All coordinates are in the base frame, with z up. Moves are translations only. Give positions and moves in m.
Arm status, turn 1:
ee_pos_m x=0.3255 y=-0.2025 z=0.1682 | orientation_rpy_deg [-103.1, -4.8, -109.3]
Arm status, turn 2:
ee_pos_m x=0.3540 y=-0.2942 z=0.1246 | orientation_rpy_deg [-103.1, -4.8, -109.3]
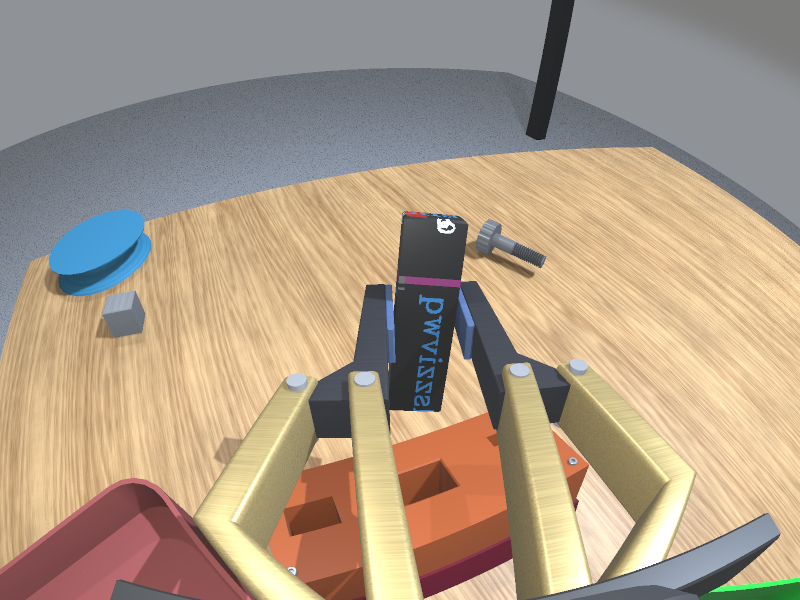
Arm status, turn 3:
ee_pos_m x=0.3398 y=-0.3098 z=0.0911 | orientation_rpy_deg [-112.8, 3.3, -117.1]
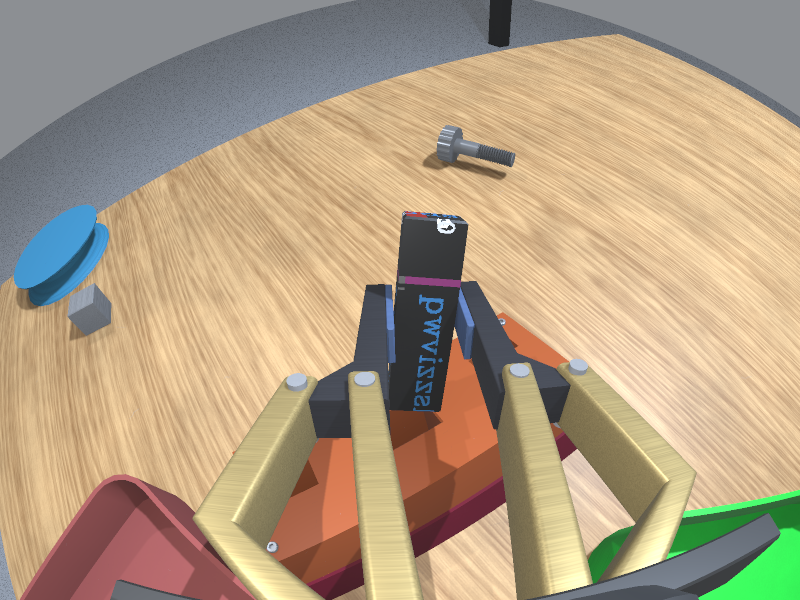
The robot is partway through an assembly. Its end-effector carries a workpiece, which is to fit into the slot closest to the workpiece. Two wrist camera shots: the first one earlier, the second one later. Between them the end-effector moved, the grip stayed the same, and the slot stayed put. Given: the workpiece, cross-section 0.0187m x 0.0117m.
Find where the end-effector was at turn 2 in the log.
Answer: x=0.3540 y=-0.2942 z=0.1246
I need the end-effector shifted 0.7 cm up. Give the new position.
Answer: x=0.3398 y=-0.3098 z=0.0981
